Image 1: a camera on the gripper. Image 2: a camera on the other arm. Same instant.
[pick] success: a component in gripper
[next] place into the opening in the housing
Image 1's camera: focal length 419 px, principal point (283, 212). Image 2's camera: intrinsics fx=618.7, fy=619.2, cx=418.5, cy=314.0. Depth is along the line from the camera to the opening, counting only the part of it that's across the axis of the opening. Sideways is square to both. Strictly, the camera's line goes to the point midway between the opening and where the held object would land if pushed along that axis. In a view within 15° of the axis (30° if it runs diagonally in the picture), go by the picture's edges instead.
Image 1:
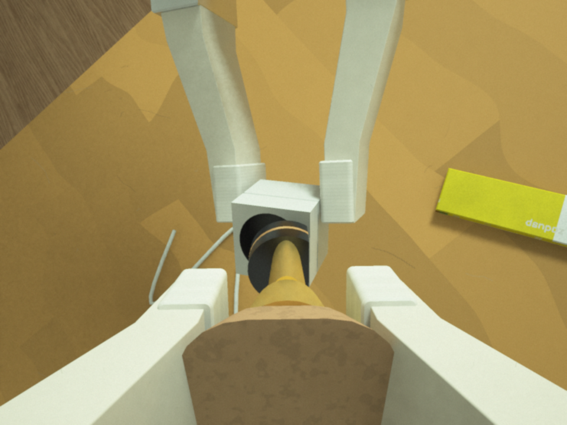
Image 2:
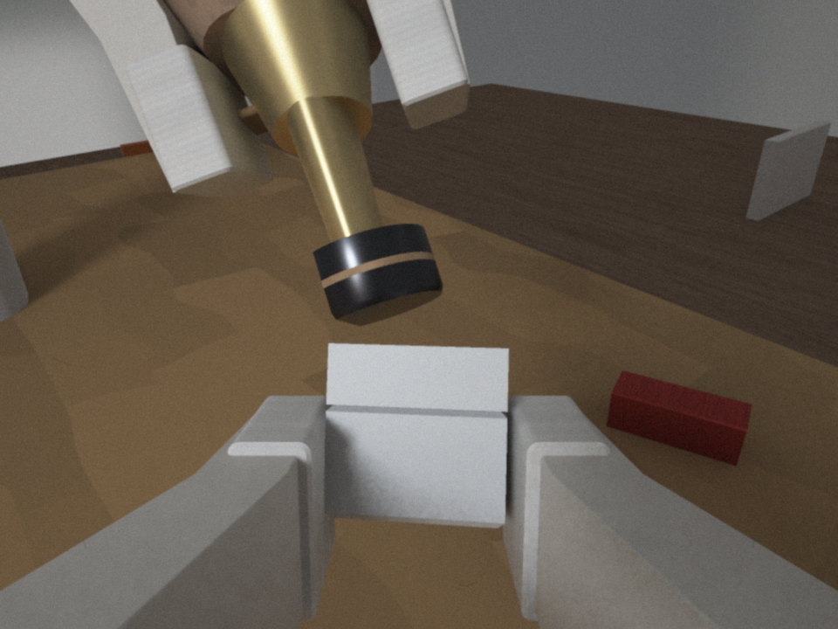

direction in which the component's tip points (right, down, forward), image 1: [0.00, -0.41, 0.91]
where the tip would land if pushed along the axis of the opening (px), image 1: (292, 243)

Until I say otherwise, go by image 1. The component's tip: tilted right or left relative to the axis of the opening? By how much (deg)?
left, 17°

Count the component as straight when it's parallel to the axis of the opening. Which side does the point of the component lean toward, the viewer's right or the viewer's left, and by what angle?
The viewer's left, 17°
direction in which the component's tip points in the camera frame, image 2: [0.31, 0.95, -0.11]
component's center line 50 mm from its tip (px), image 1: (288, 390)

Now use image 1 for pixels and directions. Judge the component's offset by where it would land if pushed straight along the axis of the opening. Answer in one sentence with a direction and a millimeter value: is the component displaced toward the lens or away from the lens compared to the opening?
It is displaced 5 mm toward the lens.

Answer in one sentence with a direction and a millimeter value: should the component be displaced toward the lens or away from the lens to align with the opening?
It should be displaced 5 mm away from the lens.
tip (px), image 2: (382, 312)
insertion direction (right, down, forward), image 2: [-0.03, 1.00, -0.06]
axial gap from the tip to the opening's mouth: 0.005 m
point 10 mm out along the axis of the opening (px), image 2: (428, 282)
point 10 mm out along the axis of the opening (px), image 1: (257, 260)
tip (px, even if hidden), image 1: (286, 251)
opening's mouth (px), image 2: (426, 346)
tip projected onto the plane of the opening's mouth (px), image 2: (381, 345)
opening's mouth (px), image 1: (270, 244)

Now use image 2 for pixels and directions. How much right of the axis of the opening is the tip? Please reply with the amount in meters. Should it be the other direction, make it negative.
-0.007

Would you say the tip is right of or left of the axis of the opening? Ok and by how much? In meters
left, 0.007 m
